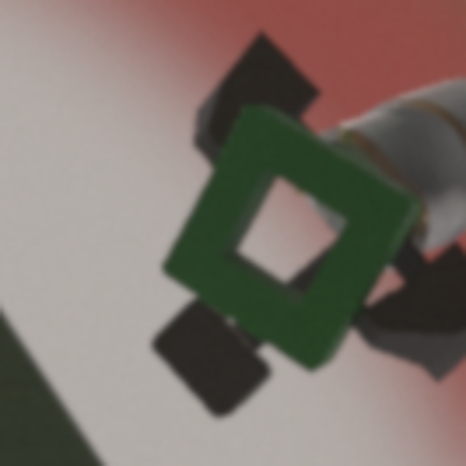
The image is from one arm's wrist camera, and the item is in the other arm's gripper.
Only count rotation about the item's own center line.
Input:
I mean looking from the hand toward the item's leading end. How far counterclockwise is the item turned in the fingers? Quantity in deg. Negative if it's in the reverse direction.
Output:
-16
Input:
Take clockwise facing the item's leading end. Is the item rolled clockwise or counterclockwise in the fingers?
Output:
Counterclockwise
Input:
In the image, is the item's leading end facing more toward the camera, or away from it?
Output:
Toward
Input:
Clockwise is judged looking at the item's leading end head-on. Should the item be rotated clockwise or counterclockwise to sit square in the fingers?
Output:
Clockwise
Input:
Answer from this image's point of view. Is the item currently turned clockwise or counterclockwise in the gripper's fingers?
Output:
Counterclockwise
